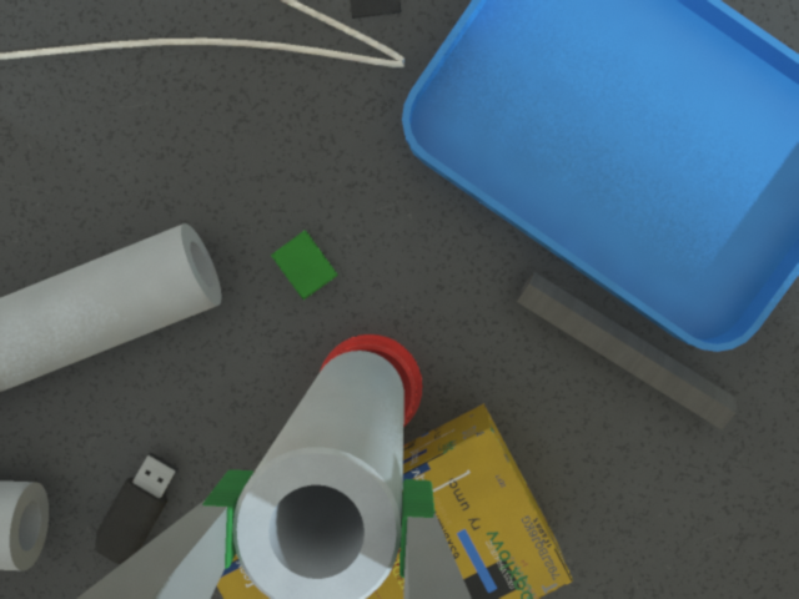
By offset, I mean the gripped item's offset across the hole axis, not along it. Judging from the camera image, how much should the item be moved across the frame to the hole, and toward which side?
2.2 mm toward the right

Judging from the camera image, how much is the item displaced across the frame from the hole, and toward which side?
2.2 mm toward the left

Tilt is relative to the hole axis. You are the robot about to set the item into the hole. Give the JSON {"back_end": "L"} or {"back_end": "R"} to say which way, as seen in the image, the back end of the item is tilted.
{"back_end": "R"}

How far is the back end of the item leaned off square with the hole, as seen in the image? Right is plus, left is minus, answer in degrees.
2°

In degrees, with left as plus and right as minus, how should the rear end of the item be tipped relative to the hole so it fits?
+2°
